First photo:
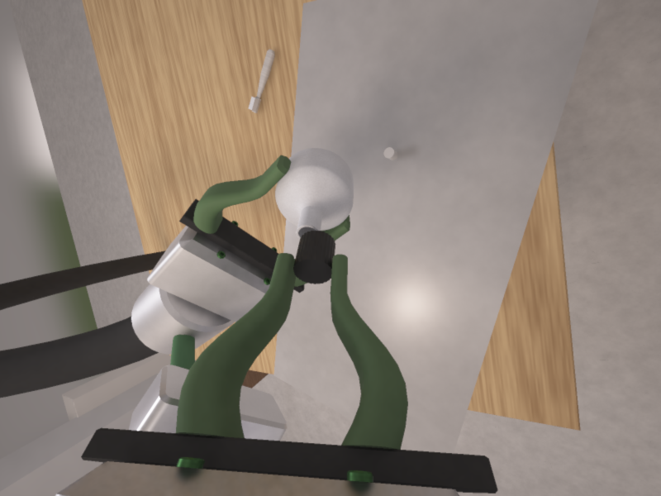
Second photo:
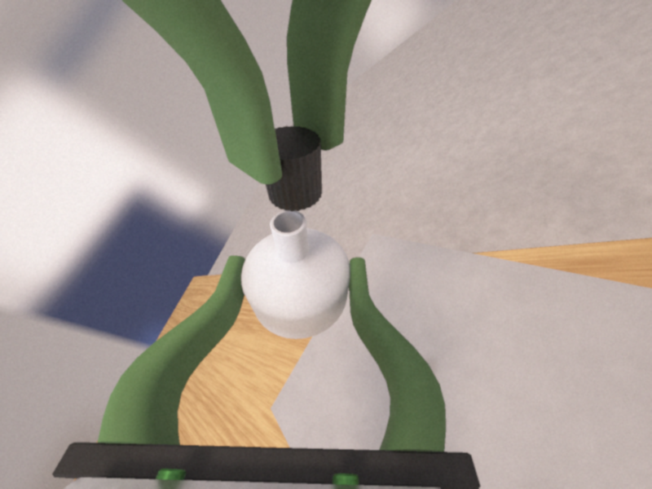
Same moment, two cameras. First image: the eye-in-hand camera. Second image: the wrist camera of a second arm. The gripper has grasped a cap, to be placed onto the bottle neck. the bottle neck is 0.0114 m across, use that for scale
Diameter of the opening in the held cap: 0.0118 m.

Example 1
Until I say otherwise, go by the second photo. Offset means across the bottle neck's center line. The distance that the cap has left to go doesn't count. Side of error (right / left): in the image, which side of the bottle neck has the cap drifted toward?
Right
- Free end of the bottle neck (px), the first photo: (308, 234)

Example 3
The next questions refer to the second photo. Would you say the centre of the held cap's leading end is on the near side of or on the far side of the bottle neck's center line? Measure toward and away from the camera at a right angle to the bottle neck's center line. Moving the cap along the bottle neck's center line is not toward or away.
Far side

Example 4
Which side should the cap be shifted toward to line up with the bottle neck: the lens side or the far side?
the lens side
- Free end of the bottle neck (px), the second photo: (288, 221)
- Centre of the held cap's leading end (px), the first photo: (317, 243)
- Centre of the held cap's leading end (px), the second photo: (295, 192)
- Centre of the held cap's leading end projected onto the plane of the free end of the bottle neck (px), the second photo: (297, 210)
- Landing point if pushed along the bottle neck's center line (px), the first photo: (319, 232)
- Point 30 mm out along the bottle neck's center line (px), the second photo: (272, 127)
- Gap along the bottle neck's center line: 7.6 mm

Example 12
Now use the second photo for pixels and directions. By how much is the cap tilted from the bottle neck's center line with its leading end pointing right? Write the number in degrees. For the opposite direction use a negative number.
1
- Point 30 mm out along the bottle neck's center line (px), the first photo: (298, 285)
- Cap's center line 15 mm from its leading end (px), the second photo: (289, 147)

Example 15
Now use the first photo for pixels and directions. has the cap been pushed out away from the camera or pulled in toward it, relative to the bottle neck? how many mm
pulled in toward the camera, 2.5 mm

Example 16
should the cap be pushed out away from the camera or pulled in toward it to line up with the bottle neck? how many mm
pushed out away from the camera, 2.5 mm
